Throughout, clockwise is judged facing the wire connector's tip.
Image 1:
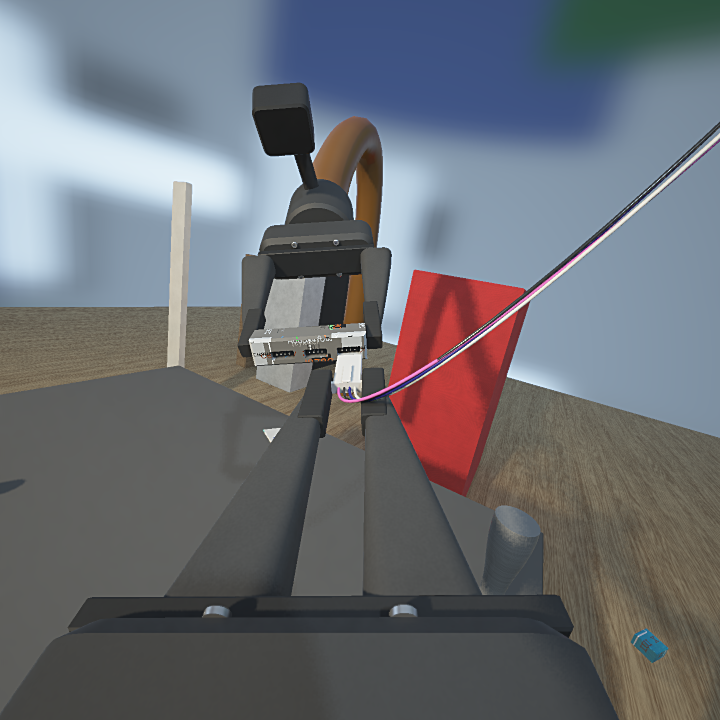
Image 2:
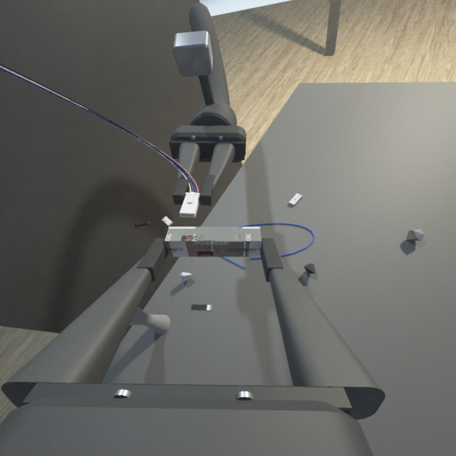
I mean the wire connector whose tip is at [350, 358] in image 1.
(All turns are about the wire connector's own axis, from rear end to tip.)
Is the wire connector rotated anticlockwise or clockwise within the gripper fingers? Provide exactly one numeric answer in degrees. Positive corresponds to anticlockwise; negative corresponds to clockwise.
-1
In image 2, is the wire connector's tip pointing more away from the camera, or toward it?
Toward
